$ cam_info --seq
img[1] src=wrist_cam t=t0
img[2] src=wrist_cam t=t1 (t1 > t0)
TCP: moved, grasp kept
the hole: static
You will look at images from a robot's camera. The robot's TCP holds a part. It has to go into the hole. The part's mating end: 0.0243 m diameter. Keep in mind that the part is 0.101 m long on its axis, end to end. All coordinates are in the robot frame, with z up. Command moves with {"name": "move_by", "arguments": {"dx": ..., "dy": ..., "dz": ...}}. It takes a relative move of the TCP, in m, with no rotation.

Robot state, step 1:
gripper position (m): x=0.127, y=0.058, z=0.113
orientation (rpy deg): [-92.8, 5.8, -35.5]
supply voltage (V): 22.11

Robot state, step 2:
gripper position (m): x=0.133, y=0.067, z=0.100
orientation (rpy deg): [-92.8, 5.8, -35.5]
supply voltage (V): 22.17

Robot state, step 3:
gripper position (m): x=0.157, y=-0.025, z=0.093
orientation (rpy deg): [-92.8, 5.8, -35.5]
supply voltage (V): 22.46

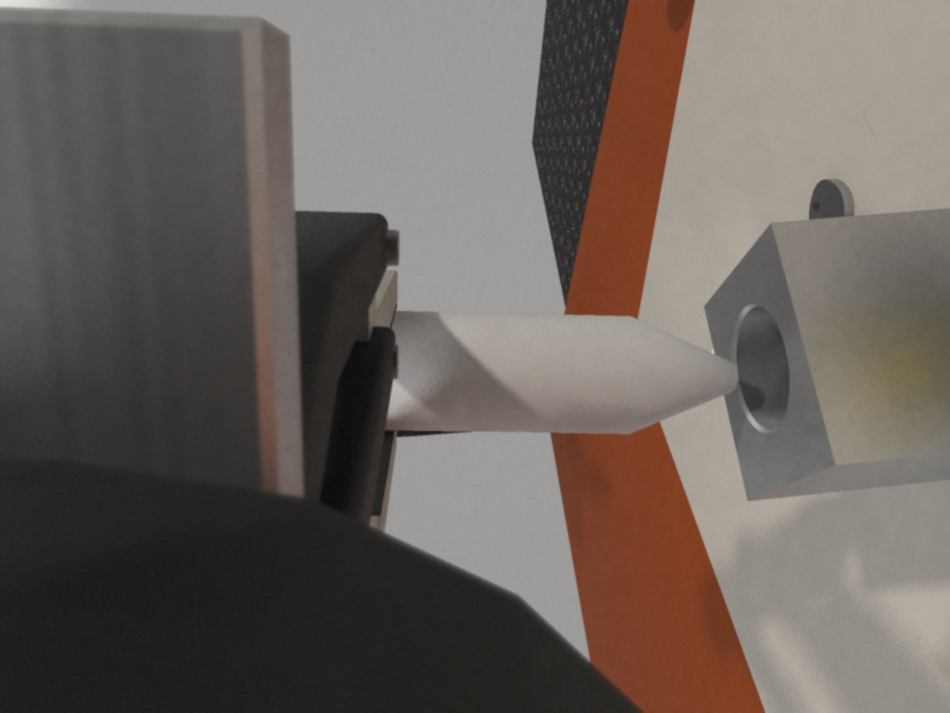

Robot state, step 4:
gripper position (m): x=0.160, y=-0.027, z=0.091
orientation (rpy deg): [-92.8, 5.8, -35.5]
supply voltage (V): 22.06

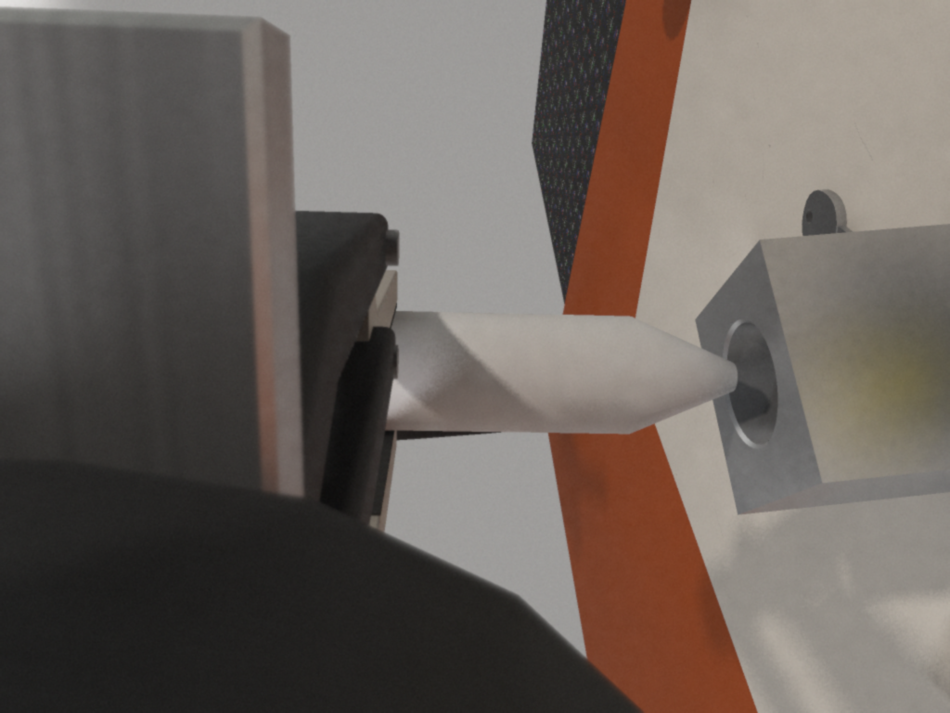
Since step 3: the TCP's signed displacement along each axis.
x=0.003, y=-0.002, z=-0.002
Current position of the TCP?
x=0.160, y=-0.027, z=0.091
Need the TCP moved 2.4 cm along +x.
{"name": "move_by", "arguments": {"dx": 0.024, "dy": 0.000, "dz": 0.000}}
